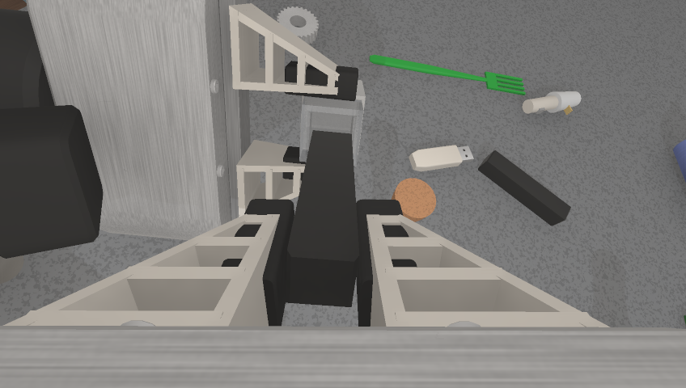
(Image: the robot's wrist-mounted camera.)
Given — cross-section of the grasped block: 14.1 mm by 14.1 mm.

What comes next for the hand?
It's lined up and straight, so push it straight in.
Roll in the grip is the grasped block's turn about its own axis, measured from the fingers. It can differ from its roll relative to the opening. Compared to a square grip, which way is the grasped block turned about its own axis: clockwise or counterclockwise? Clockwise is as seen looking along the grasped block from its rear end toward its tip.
Clockwise
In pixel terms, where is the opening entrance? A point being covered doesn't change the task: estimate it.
[330, 136]
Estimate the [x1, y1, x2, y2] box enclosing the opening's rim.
[307, 113, 353, 158]
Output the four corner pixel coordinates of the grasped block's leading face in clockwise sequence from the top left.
[315, 131], [348, 135], [345, 165], [313, 162]
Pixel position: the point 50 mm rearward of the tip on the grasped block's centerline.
[325, 223]
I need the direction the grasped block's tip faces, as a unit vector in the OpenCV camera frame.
[0.00, -0.48, 0.88]
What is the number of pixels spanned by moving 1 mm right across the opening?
2.5
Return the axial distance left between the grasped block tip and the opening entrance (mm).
12.5 mm
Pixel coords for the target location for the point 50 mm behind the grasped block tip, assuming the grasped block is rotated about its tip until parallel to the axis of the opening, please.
[325, 223]
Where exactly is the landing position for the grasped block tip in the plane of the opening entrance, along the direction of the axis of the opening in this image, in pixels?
[331, 137]
